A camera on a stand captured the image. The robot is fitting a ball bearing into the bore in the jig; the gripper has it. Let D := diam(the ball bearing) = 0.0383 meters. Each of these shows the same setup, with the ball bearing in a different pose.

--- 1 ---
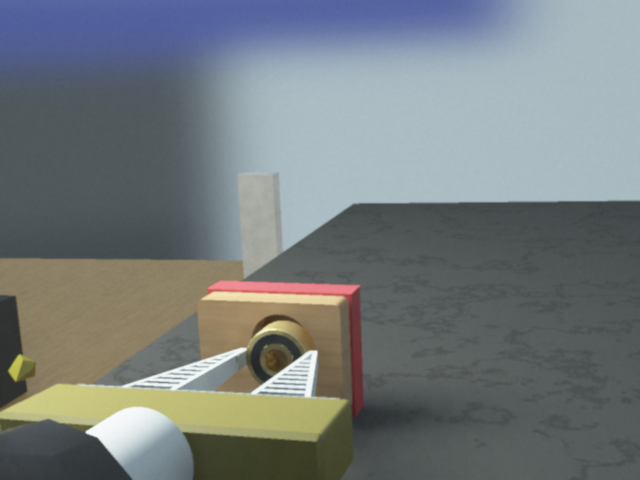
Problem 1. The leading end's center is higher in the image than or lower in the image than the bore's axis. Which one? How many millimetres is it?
lower, 0.3 mm

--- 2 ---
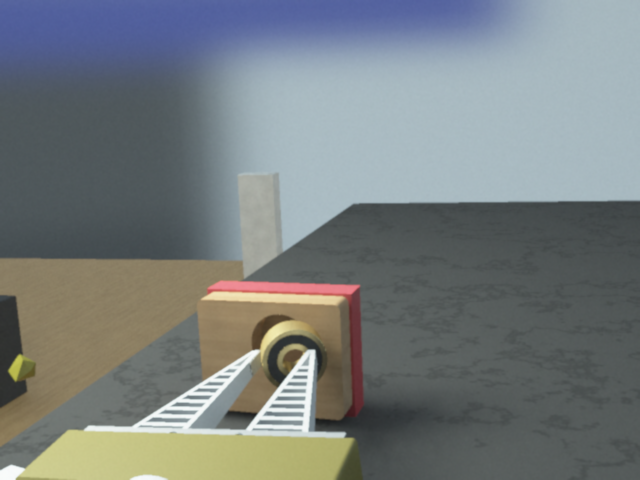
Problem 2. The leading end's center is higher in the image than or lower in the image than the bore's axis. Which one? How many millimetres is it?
lower, 0.1 mm

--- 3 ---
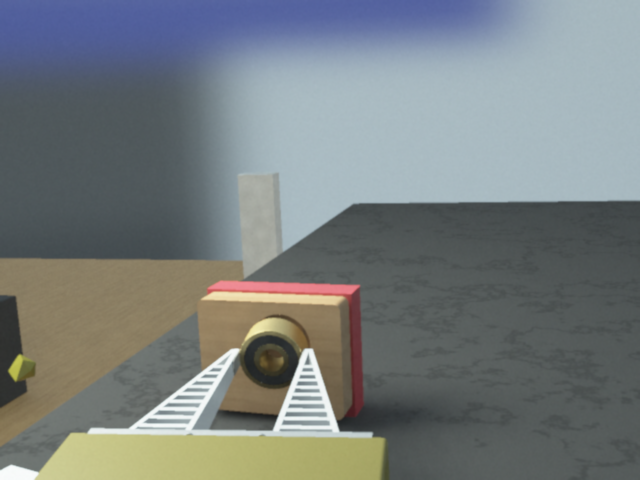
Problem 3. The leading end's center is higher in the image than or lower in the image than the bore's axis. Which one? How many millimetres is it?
higher, 2.0 mm

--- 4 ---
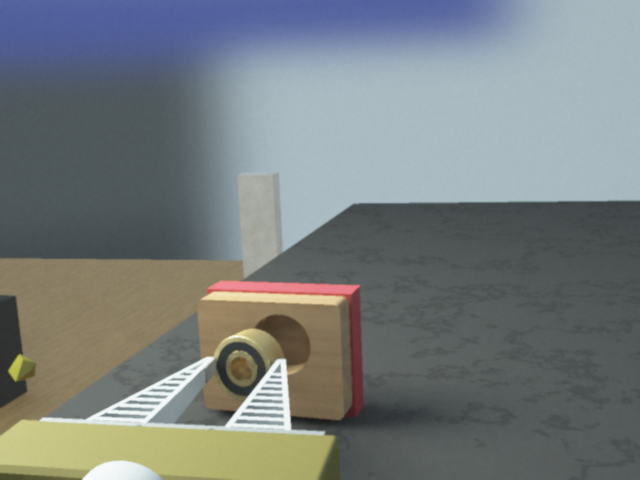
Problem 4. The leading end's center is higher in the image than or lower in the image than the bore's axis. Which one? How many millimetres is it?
lower, 1.9 mm
